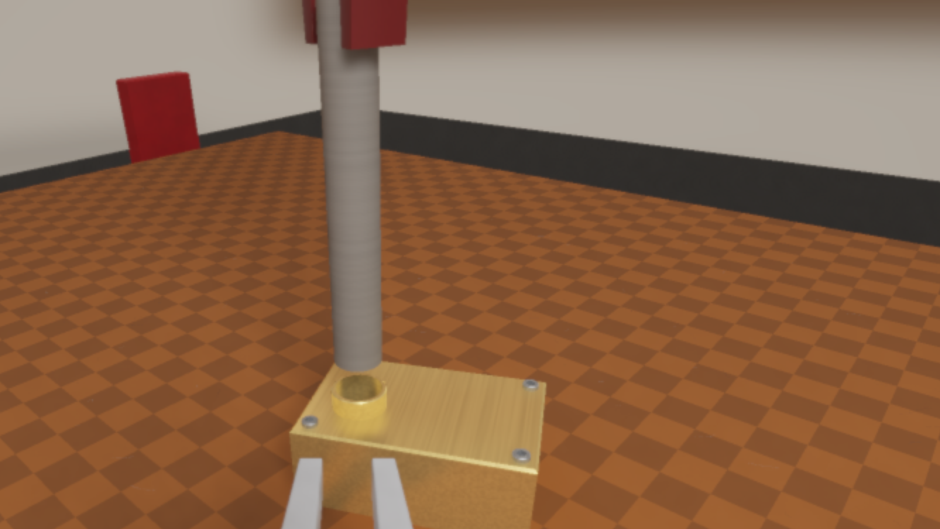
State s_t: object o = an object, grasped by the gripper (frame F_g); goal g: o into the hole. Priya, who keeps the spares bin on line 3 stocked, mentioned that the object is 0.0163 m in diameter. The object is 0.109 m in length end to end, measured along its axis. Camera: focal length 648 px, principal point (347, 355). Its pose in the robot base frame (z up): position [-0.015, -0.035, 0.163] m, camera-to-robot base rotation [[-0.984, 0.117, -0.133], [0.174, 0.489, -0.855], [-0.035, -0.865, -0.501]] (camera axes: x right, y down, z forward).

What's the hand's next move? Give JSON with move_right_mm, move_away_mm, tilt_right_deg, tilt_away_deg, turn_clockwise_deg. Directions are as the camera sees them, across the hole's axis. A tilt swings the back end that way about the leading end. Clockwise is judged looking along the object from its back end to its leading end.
{"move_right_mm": 0.0, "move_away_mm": 0.0, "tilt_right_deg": 0, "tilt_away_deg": 0, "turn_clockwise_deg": 0}

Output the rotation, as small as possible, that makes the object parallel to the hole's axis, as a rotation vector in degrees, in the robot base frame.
[0, 0, 0]

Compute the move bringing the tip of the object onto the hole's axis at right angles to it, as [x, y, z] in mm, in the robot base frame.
[0.0, 0.0, 0.0]

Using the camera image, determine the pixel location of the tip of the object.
(358, 359)

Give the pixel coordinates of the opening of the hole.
(358, 387)

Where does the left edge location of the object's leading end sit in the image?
(334, 360)

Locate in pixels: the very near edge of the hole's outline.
(359, 400)

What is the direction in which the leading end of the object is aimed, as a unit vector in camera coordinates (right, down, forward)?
[0.03, 0.86, 0.50]

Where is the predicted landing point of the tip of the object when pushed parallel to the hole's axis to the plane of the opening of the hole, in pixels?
(358, 387)

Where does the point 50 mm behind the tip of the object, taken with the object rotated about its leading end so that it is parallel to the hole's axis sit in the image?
(353, 217)
